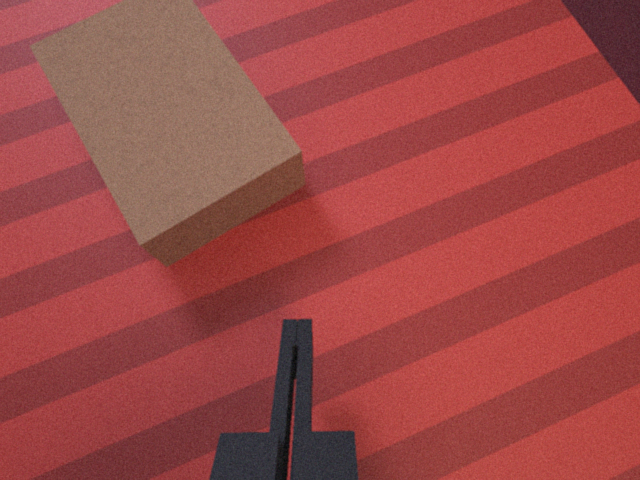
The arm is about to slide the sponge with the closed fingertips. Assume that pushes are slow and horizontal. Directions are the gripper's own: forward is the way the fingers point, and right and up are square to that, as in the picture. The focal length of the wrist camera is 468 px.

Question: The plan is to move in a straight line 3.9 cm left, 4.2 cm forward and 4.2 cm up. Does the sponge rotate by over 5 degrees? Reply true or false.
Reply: false

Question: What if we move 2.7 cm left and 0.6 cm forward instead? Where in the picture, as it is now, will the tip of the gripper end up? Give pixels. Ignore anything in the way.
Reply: (224, 327)
